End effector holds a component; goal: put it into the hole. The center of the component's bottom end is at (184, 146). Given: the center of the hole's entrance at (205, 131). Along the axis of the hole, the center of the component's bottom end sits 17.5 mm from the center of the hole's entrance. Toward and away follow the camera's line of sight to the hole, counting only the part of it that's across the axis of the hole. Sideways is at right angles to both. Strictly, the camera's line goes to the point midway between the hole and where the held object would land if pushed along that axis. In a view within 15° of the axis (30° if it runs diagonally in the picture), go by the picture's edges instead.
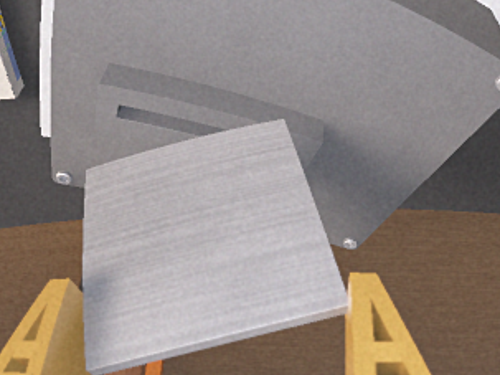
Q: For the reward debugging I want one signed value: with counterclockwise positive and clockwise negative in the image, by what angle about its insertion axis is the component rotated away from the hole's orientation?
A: 25°
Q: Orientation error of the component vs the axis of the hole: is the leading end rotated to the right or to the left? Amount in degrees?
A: 14° left
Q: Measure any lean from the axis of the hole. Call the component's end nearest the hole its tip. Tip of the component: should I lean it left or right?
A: Right.
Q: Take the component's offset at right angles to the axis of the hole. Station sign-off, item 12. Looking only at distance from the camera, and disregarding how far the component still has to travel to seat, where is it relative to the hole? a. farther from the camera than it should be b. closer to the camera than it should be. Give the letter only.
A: b
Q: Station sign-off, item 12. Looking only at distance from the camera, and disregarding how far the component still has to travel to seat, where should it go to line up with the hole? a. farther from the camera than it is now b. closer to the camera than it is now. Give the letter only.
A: a
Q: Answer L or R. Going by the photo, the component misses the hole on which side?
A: L
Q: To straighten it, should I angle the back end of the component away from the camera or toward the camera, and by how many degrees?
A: Away from the camera, 8 degrees
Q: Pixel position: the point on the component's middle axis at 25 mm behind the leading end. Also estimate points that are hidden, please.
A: (194, 216)
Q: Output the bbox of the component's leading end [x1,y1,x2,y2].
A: [86, 118, 284, 178]
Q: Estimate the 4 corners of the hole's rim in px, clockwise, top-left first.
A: (118, 105), (294, 149), (287, 160), (116, 118)
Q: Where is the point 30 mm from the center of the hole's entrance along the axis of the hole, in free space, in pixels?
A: (189, 209)
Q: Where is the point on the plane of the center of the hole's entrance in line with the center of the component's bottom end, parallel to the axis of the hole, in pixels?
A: (195, 103)
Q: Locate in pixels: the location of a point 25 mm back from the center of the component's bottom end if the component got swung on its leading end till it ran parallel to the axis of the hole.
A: (166, 223)
